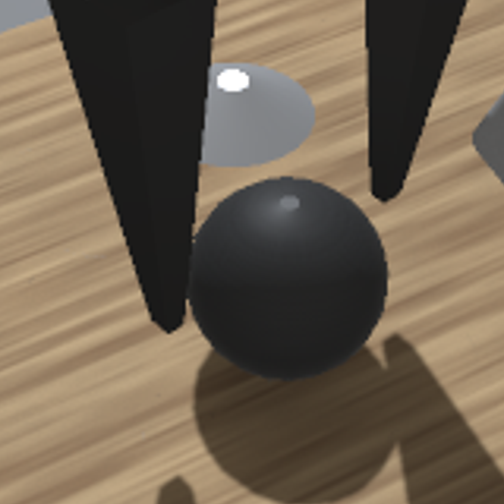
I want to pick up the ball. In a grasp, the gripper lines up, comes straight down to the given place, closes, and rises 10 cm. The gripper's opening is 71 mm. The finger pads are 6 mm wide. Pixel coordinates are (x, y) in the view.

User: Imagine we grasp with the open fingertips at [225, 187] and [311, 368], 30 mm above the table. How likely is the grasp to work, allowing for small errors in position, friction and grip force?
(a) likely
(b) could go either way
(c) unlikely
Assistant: a
